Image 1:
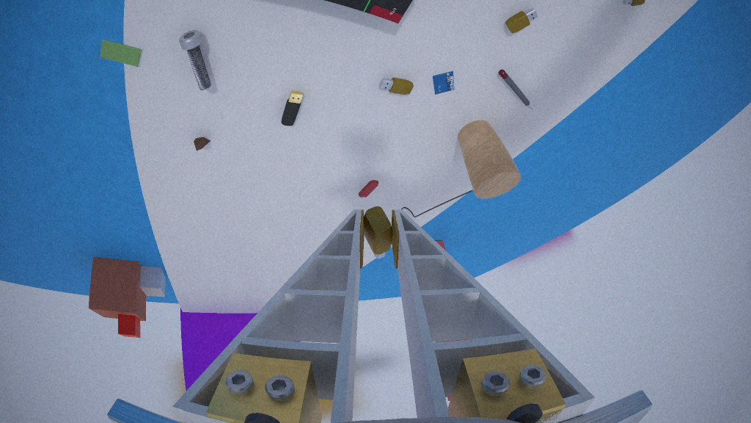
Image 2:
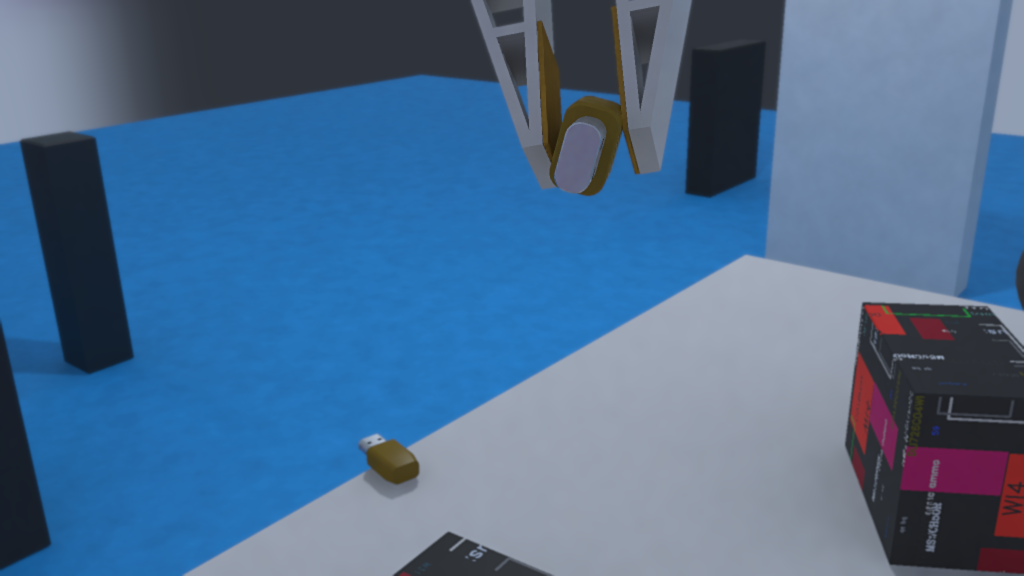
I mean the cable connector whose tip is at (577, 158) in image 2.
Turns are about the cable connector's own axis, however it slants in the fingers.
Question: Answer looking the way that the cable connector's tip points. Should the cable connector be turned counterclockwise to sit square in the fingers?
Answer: no

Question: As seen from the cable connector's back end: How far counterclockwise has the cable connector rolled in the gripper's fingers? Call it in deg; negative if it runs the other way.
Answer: +25.1

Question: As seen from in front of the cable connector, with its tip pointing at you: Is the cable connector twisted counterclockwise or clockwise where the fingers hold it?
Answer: clockwise

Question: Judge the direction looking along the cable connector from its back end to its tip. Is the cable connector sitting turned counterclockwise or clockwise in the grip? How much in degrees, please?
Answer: counterclockwise, 25.1°
